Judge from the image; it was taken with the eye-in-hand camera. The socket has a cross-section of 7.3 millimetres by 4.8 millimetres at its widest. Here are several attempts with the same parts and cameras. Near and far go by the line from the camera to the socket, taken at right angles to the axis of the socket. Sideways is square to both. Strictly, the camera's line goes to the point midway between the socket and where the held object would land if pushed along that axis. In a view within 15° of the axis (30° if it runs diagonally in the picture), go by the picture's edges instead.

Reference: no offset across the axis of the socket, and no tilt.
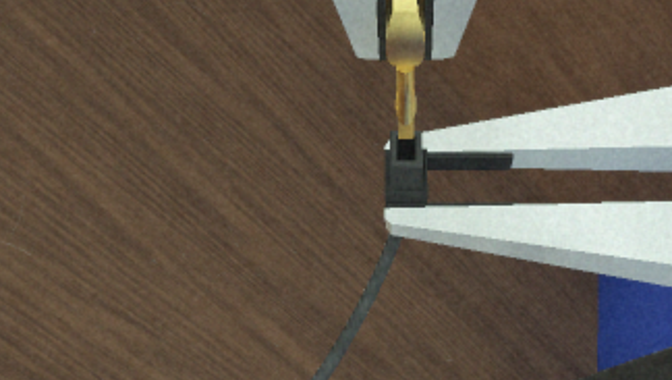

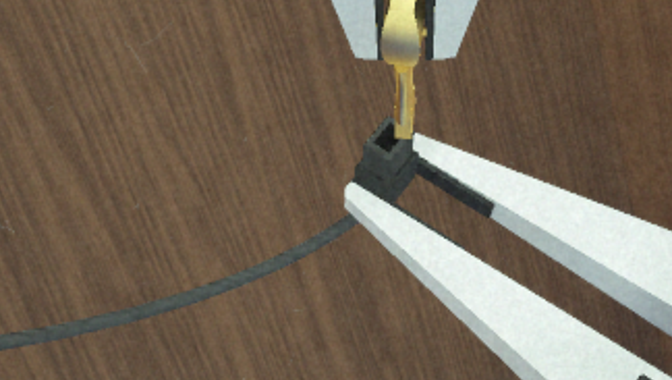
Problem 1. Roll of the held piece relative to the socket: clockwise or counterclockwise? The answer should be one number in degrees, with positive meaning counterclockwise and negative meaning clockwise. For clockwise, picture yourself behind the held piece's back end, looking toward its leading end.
+26.7

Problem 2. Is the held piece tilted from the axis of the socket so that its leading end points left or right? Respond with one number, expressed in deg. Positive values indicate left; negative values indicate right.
-4.4

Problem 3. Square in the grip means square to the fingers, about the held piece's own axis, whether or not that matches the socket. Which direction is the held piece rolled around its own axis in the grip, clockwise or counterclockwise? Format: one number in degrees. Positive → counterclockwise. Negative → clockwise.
-7.4

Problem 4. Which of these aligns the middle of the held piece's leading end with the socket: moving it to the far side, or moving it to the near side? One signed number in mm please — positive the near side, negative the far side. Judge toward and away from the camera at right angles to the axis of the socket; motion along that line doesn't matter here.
-1.4
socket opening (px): (389, 137)

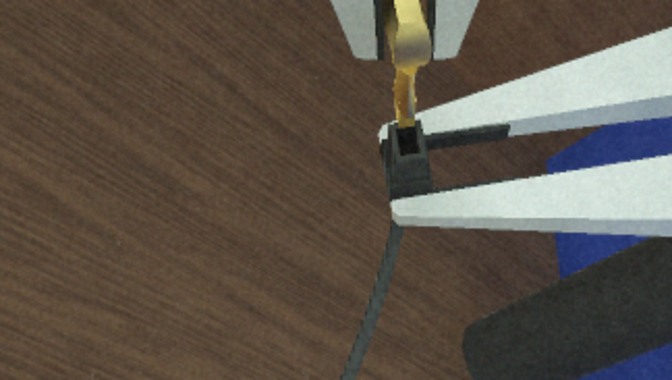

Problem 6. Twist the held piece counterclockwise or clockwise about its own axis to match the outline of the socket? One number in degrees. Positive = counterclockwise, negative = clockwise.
-2.0

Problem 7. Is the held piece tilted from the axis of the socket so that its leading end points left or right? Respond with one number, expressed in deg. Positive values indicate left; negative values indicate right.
0.0

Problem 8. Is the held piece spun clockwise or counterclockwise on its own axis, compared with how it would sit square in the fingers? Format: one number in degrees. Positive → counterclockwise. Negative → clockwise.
+11.1

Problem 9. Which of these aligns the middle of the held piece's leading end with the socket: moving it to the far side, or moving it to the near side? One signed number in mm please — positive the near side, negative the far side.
+5.6
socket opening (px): (407, 140)

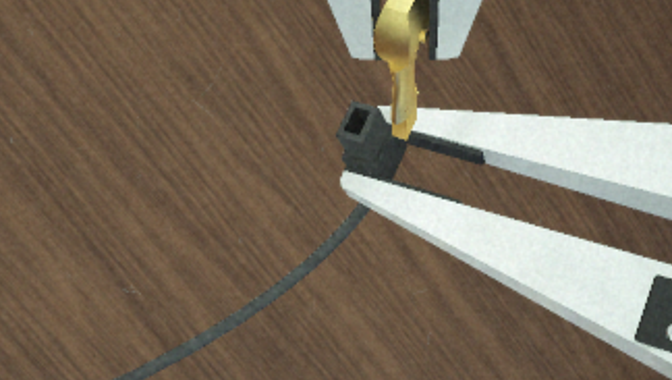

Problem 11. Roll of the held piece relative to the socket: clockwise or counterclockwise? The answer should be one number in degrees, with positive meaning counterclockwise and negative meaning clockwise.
+2.2

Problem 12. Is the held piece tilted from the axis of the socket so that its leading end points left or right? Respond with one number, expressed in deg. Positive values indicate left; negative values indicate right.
+13.7

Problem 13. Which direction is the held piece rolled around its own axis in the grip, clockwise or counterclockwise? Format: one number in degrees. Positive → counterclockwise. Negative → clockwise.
-22.2

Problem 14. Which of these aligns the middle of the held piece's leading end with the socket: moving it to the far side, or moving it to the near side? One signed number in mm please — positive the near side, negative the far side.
-15.3
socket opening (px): (356, 120)

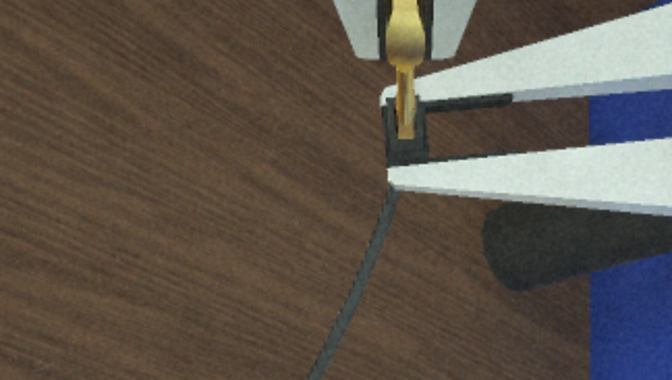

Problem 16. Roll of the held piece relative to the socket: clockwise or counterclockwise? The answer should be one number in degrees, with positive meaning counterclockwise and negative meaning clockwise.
-4.7

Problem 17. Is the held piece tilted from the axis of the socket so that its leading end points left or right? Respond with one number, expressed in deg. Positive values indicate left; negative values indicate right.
+1.6

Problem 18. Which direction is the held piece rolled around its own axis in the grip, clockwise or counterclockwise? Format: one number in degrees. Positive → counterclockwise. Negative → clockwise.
0.0

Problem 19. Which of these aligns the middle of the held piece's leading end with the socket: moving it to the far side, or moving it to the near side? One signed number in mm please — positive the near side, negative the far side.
-3.3
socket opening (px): (404, 117)

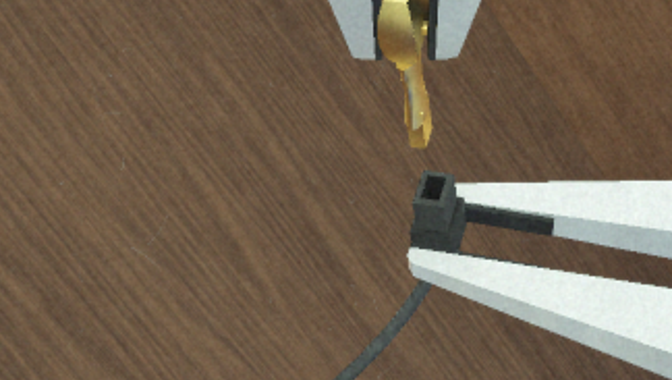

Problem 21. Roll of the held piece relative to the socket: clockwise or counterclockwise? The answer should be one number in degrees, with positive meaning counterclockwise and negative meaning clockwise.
+1.3

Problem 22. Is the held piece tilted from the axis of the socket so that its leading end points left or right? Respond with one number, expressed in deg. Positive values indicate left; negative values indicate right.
0.0

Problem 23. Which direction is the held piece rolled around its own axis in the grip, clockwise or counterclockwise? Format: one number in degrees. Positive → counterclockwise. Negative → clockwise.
-14.7

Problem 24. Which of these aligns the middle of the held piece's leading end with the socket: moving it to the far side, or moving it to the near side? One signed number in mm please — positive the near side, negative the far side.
+3.9
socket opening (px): (433, 187)
